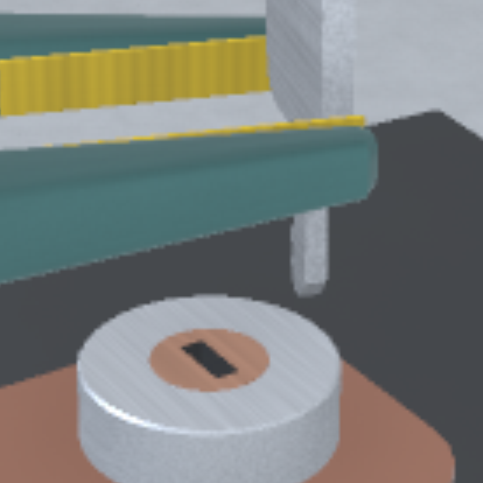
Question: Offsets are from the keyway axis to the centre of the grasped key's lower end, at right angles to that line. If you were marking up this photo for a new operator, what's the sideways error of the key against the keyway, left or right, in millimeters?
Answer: Right, 11.2 mm
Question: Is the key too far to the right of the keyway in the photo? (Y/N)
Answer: Y
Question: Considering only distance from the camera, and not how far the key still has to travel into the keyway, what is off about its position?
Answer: It is too far from the camera
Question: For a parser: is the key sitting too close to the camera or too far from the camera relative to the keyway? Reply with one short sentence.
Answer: It is too far from the camera.
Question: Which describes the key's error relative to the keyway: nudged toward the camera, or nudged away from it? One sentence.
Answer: It's nudged away from the camera.
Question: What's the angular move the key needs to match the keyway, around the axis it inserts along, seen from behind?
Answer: 19 degrees counterclockwise
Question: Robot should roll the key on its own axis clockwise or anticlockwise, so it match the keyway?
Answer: anticlockwise
